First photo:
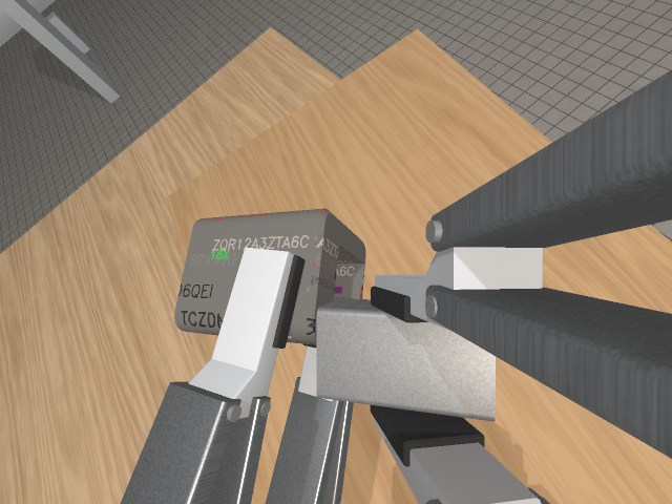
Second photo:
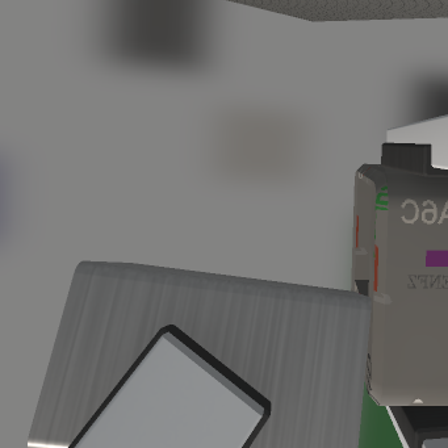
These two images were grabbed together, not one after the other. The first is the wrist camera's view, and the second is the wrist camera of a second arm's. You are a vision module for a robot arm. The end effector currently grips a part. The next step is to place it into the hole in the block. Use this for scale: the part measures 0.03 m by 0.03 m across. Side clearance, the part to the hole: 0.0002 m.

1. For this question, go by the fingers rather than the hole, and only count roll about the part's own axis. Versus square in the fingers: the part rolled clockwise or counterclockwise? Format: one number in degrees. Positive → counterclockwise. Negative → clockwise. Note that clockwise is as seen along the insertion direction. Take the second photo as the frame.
0
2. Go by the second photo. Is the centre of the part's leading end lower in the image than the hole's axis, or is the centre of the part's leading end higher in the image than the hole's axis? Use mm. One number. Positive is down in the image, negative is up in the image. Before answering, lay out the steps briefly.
Leading end at [353, 369], hole at [362, 239]
Gap along the axis ≈ 4.0 mm
Pushed straight in, it lands at [372, 370]
Its miss has a component of 128.8 px down in the image
Scale that way ≈ 4.51 px/mm
Offset = 128.8 / 4.51 = 28.6 mm
Final answer: +28.6
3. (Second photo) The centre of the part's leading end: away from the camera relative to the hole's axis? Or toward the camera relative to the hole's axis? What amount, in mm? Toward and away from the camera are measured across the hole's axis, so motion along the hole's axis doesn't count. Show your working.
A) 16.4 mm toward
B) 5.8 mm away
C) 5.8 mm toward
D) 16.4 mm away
The second photo: leading end at [353, 369], hole at [362, 239]
The first photo: leading end at [331, 343], hole at [349, 288]
Let g be the gap along the axis, d the offset away from the second photo's camera, and s the offset downward in the second photo
s ≈ 28.6 mm
In the second photo it looks 1.7 mm out along the axis: 0.99 g + 0.12 d - 0.01 s = 1.7
In the first photo it looks 20.2 mm across the axis (down is positive): -0.99 d + 0.14 s = 20.2
Solving: g = 4.0 mm, d = -16.4 mm
Final answer: A
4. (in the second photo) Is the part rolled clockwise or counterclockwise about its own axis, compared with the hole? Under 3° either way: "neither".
Counterclockwise
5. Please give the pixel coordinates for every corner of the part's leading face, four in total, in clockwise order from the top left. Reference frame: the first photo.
[316, 307], [344, 297], [343, 371], [316, 399]
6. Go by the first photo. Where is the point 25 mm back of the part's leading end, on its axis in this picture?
[400, 349]
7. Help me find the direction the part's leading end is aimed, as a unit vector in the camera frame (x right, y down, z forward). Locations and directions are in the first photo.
[-0.95, -0.01, 0.31]
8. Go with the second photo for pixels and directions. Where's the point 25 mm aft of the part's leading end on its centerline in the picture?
[232, 355]
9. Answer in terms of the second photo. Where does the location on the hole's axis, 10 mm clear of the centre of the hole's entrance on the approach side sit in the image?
[324, 238]
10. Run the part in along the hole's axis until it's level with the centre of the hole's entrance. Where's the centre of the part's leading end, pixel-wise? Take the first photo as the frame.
[321, 342]
